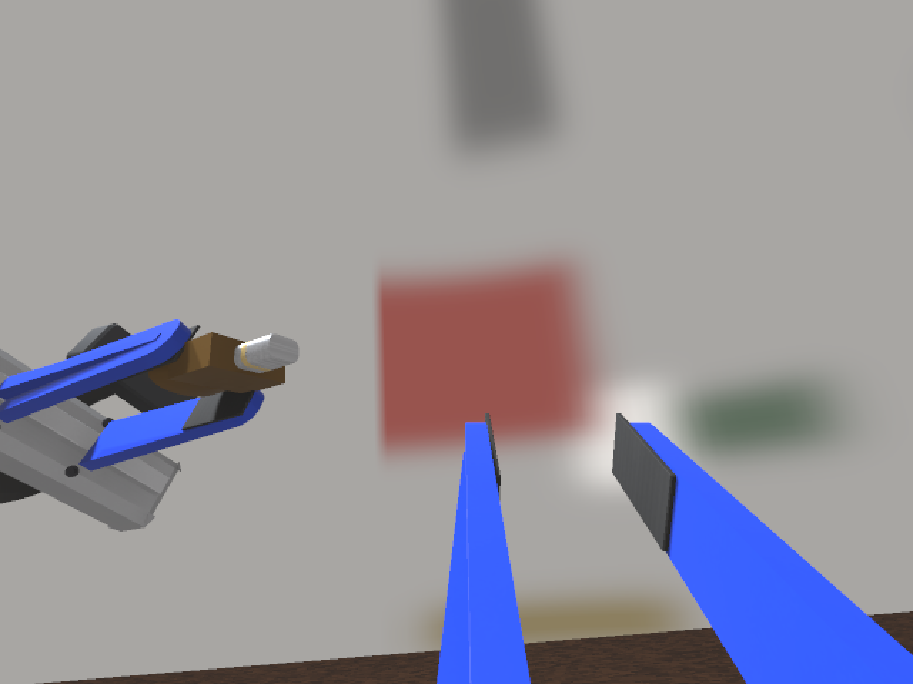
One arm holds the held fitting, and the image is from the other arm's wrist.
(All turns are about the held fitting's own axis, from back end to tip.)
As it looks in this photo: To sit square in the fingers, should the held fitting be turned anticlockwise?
No
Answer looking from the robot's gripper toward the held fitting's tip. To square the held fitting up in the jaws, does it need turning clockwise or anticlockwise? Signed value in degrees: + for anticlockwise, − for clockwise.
27
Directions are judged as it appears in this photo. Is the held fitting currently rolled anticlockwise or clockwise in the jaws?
Anticlockwise
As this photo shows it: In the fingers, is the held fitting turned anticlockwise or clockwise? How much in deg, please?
Anticlockwise, 27°
